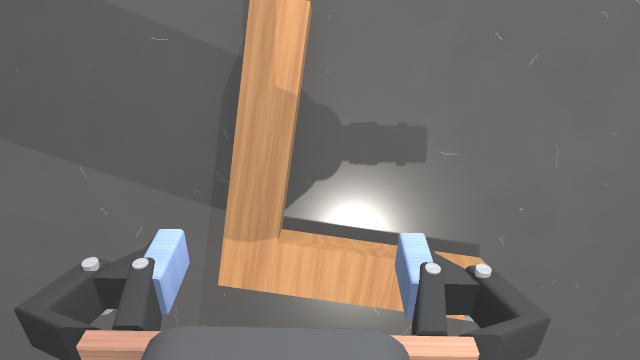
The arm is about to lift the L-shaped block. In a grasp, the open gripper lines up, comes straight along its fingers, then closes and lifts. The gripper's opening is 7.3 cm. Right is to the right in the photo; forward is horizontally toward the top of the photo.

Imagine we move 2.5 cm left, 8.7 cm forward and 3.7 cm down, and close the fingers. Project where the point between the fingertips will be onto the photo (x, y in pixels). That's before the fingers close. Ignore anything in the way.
(232, 6)

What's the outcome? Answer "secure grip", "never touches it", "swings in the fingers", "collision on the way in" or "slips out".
never touches it

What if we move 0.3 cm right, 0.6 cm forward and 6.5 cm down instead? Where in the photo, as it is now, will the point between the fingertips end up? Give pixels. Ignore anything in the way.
(307, 191)

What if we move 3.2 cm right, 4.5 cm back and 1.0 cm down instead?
(376, 348)

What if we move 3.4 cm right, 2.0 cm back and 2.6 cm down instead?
(378, 273)

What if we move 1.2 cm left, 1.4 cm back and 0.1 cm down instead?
(258, 284)
